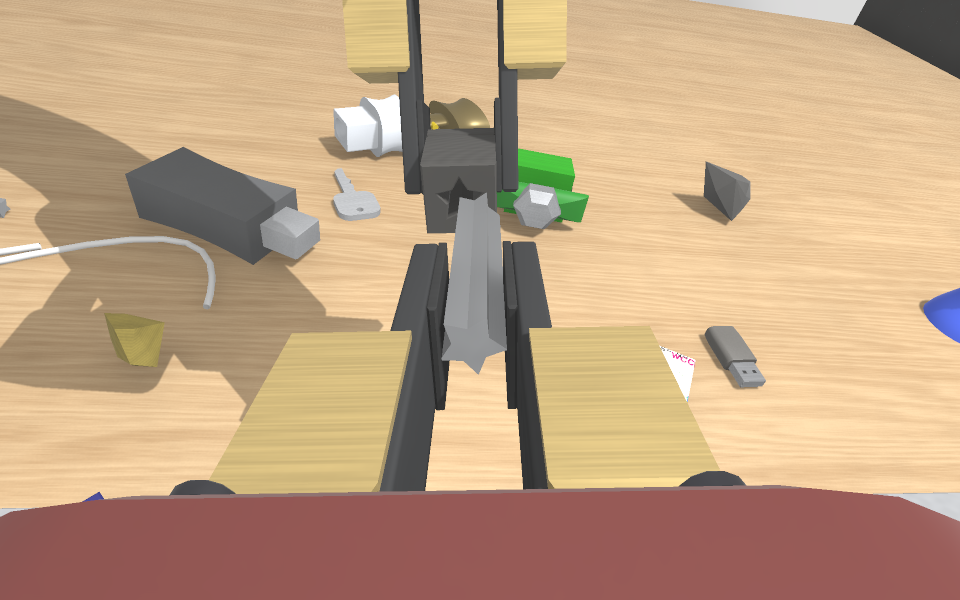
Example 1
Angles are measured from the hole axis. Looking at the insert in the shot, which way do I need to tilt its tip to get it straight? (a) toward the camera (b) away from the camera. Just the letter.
a
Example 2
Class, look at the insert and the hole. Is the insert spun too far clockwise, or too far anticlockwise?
clockwise
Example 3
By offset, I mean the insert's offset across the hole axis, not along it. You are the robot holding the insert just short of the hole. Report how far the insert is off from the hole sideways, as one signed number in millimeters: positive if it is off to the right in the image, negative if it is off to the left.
+4 mm
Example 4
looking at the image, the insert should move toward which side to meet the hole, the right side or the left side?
the left side
